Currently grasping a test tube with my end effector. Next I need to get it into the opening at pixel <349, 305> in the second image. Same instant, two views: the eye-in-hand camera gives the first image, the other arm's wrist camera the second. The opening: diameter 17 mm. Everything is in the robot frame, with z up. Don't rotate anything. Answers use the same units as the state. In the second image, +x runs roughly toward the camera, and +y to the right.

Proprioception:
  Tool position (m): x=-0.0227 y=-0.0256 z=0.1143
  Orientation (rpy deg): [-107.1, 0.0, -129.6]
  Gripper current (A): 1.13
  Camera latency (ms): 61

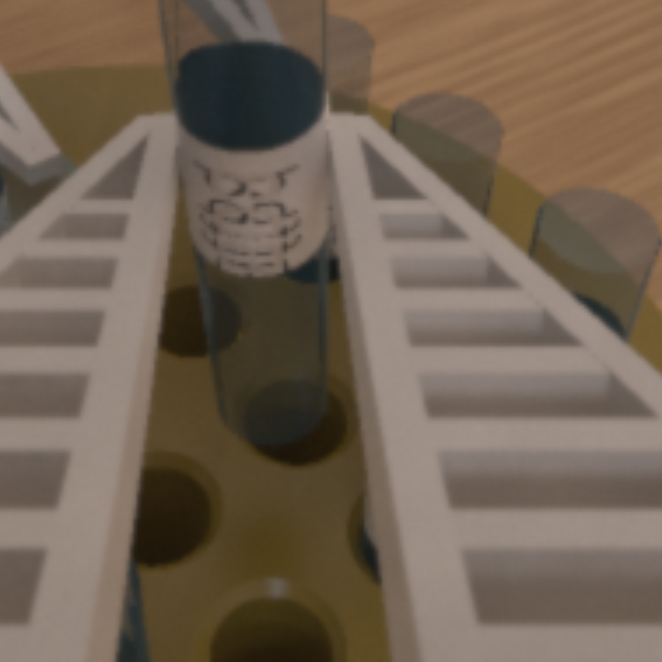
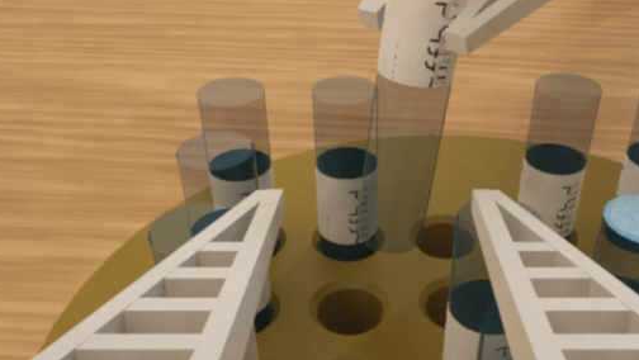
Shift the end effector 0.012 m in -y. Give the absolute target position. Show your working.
Now at x=-0.0227 y=-0.0256 z=0.1143
Move by x=0.0000 y=-0.0120 z=0.0000
x: -0.0227 + 0.0000 = -0.0227
y: -0.0256 - 0.0120 = -0.0376
z: 0.1143 + 0.0000 = 0.1143
Final answer: x=-0.0227 y=-0.0376 z=0.1143
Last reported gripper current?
1.13 A
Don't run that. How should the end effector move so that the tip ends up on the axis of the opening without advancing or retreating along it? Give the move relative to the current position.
x=0.0053 y=-0.0098 z=0.0000
